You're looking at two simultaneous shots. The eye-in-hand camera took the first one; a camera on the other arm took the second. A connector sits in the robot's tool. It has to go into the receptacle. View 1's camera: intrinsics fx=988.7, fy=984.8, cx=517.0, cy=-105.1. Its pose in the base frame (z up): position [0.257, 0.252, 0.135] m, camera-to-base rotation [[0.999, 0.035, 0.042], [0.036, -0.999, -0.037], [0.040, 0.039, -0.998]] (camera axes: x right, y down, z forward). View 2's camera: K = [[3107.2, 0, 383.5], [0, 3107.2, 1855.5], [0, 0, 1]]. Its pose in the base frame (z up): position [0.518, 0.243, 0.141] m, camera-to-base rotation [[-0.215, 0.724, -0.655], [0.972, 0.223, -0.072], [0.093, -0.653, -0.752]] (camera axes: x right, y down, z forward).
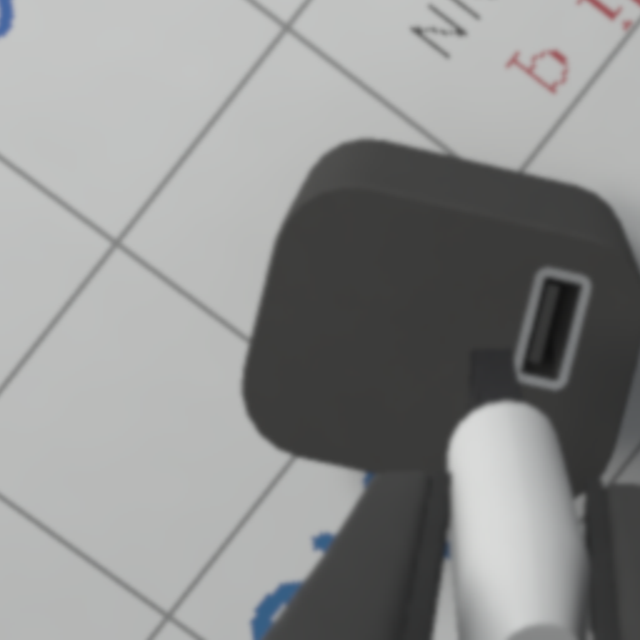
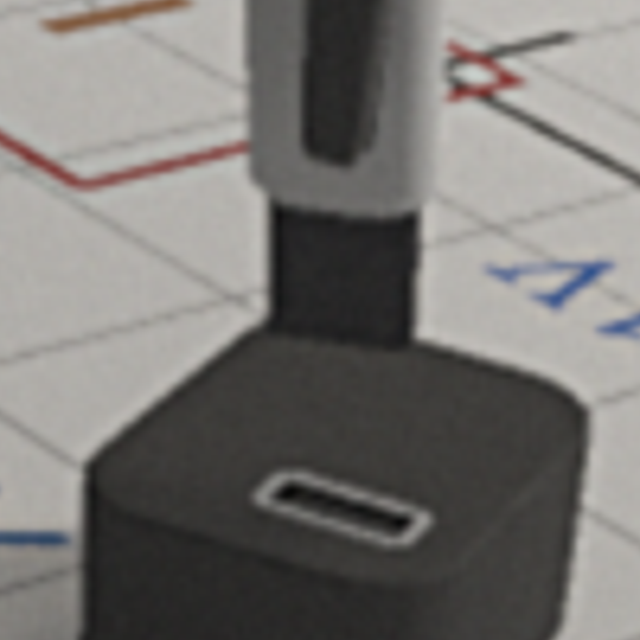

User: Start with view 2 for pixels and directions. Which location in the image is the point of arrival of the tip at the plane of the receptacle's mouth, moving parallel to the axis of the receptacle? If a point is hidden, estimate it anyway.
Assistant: (331,463)
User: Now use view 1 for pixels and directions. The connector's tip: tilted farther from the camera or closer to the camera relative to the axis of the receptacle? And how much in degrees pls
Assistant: Closer, 4 deg
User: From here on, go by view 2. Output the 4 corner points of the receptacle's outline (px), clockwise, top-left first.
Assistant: (263,499), (288,477), (421,518), (398,541)
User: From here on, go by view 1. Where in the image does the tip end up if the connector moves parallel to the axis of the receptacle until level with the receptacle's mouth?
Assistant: (487,349)
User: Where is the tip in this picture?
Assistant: (488,399)
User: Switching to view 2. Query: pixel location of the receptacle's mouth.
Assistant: (342,508)
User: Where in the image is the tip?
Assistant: (342,332)
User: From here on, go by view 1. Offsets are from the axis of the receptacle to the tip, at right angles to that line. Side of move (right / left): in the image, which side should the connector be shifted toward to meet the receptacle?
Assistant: Right
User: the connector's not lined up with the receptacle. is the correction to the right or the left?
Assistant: to the right
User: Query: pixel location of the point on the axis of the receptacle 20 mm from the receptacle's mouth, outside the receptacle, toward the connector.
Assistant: (566,424)
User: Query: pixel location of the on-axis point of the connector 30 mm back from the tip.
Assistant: (527,630)
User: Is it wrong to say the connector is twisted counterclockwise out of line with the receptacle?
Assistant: No
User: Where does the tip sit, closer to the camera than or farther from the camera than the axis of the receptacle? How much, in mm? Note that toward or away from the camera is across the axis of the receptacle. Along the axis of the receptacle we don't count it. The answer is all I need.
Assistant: Farther, 2 mm
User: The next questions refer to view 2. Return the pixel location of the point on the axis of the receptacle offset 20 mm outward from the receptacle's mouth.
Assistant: (363,259)
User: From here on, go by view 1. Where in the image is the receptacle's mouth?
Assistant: (551,328)
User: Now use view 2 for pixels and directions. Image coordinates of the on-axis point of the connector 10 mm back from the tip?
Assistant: (343,207)
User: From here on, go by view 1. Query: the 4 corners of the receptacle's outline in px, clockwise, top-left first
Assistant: (544,274), (583,283), (558,382), (519,373)
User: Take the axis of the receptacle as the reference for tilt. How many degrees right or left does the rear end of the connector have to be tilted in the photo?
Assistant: 5° left.
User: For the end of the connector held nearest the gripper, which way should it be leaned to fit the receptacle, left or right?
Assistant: left
